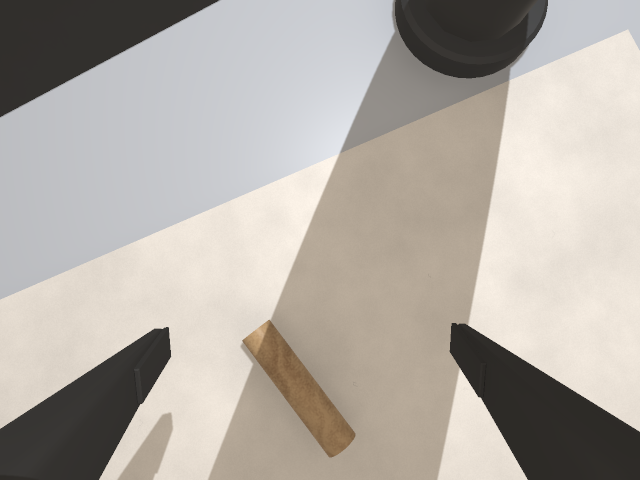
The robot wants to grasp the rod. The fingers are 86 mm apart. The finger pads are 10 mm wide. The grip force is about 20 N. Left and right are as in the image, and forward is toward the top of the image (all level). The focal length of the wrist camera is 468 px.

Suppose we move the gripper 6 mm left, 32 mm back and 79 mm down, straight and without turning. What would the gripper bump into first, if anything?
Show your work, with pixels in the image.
Path of the gripper's tip: (311, 339) to (297, 391)
Height above the table: 132 mm to 53 mm
Nothing is in the way.
Answer: Nothing

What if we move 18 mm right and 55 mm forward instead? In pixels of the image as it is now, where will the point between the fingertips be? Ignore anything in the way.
(368, 163)

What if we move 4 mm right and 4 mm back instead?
(324, 351)

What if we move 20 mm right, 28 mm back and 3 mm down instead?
(374, 431)

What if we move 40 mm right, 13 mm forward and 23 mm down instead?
(422, 296)

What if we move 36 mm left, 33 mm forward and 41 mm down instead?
(221, 245)

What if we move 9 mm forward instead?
(311, 308)

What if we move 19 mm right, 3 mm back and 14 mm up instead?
(377, 353)
